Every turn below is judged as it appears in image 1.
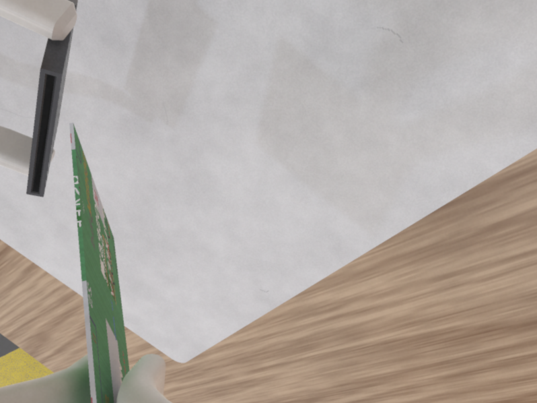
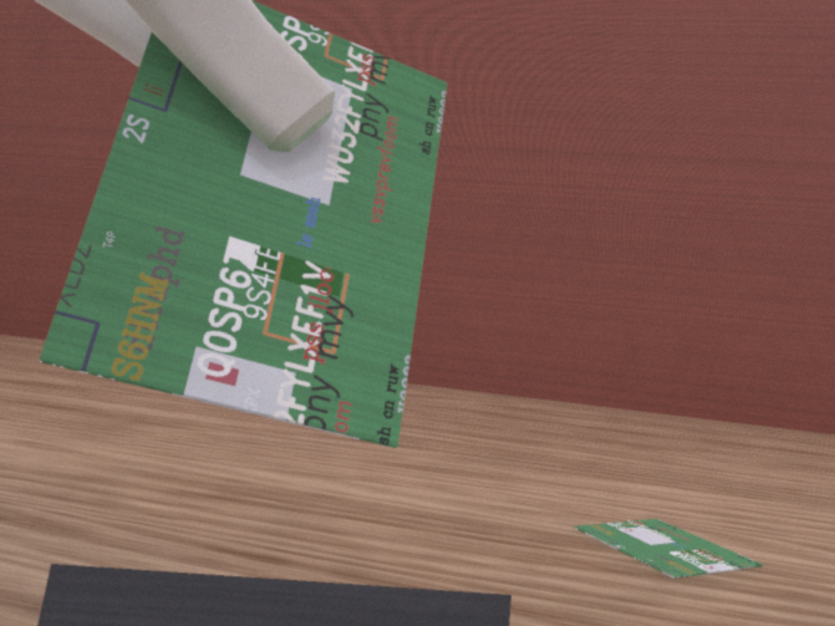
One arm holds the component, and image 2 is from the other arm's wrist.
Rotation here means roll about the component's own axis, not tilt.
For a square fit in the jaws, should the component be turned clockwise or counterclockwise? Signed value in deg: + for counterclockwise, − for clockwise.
-1.3
